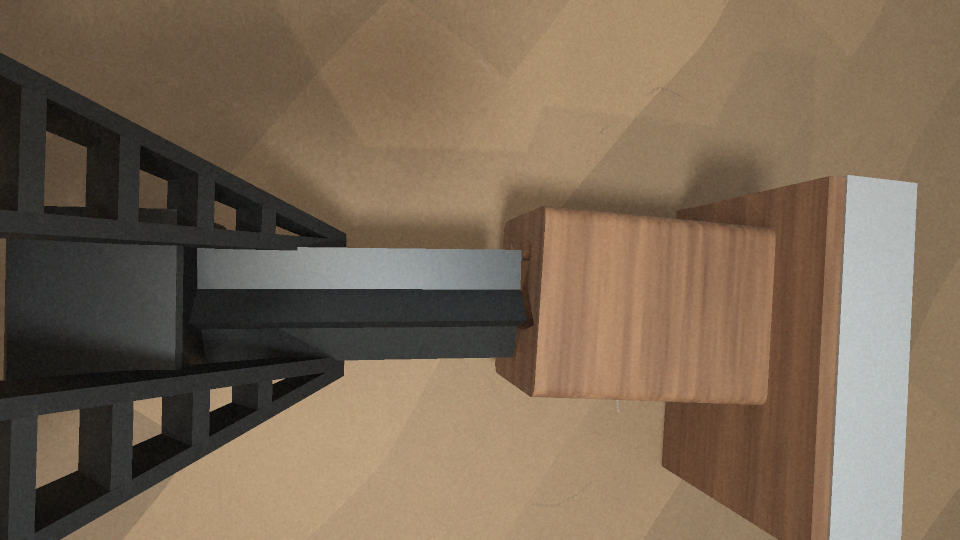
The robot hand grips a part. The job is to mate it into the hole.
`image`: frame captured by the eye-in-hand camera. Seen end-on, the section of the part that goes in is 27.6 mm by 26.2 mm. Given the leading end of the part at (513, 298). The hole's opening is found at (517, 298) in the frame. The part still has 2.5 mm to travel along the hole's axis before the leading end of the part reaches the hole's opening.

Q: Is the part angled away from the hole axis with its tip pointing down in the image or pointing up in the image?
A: Up

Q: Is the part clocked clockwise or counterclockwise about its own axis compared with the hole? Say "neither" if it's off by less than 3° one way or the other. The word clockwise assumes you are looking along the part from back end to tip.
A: neither

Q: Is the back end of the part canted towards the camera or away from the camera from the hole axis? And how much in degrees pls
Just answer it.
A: 1° away

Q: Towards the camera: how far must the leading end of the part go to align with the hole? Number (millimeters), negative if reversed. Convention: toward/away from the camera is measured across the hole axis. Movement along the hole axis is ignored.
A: -6

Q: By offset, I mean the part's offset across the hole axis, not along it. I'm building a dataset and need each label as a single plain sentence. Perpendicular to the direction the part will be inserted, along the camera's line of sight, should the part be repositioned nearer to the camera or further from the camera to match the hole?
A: It should be repositioned further from the camera.

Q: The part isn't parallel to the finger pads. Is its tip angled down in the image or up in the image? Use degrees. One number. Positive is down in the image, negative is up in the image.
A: -1

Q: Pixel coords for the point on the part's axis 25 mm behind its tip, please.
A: (412, 299)

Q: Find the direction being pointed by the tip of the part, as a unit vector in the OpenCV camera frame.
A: [0.99, 0.01, 0.17]

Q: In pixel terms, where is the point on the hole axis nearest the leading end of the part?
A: (507, 297)

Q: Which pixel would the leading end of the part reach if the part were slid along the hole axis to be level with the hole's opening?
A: (522, 299)

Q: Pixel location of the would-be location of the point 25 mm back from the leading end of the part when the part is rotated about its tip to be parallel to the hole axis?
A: (412, 292)
